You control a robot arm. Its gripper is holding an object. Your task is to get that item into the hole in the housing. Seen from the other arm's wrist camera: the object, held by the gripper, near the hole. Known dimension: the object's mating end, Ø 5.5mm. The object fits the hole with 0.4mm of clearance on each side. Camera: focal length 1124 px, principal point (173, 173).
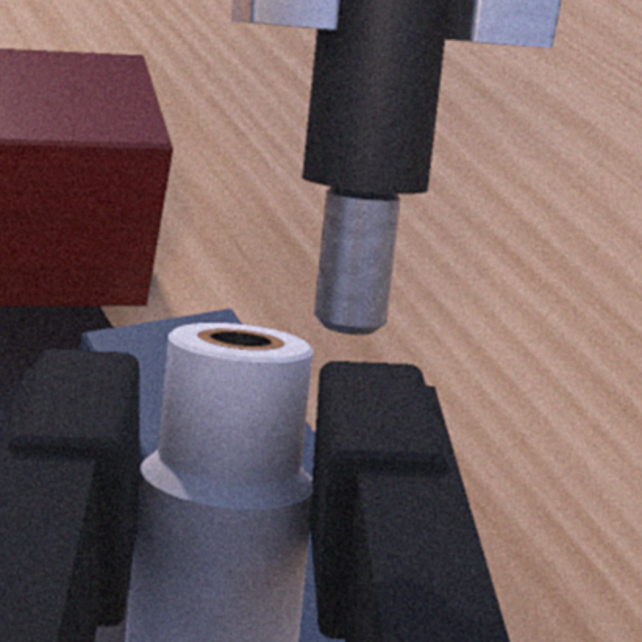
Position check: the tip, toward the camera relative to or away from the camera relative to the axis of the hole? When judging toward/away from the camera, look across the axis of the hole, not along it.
Toward
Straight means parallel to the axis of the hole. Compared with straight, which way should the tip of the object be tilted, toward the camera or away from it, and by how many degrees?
Toward the camera, 2°
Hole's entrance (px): (240, 339)
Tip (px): (348, 328)
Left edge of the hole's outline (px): (209, 335)
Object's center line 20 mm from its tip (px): (377, 62)
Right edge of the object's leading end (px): (374, 330)
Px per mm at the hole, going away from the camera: 2.3
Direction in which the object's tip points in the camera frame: [-0.08, 0.99, 0.13]
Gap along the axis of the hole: 7.6 mm
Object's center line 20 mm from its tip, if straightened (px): (377, 62)
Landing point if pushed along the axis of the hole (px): (338, 426)
